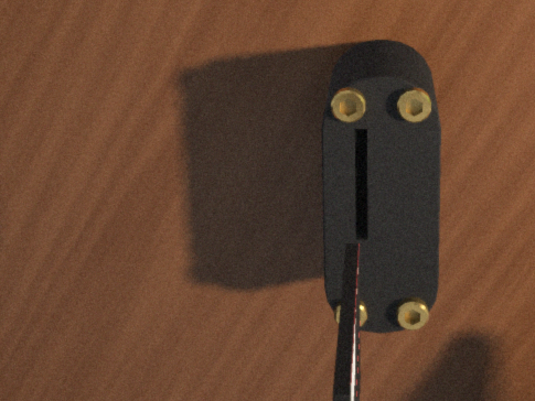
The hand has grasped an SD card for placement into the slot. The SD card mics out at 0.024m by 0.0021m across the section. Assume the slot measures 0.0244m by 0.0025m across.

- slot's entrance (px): (361, 185)
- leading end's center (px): (353, 311)
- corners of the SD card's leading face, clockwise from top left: (345, 242), (359, 242), (360, 377), (347, 377)
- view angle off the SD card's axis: 36°
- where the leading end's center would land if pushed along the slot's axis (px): (360, 198)
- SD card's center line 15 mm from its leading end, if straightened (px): (349, 380)
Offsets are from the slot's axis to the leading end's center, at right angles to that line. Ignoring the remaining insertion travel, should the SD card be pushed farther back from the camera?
No.
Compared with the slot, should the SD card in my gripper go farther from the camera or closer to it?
It should go closer to the camera.
